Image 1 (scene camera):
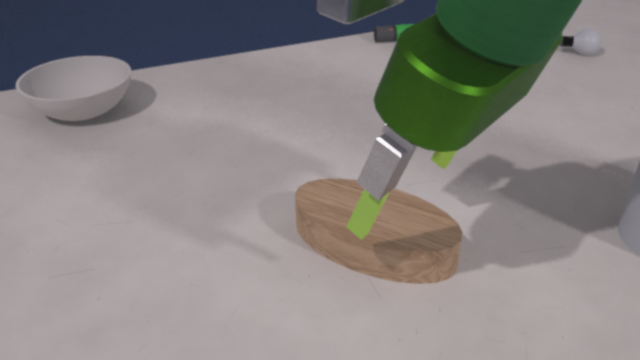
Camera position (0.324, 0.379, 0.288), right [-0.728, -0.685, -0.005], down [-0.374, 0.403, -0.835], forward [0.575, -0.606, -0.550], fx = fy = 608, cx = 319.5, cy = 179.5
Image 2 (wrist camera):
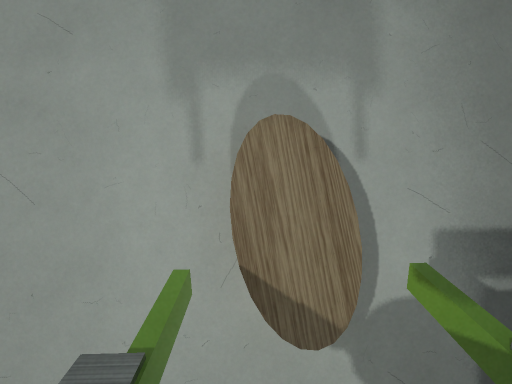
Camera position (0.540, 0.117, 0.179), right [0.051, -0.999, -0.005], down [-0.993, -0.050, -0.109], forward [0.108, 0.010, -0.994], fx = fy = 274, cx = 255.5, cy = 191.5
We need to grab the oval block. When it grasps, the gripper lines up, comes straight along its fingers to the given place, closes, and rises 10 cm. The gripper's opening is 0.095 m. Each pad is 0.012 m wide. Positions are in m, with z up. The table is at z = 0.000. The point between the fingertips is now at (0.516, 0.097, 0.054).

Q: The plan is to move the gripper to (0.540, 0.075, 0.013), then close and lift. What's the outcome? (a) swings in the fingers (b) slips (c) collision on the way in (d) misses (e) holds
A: c
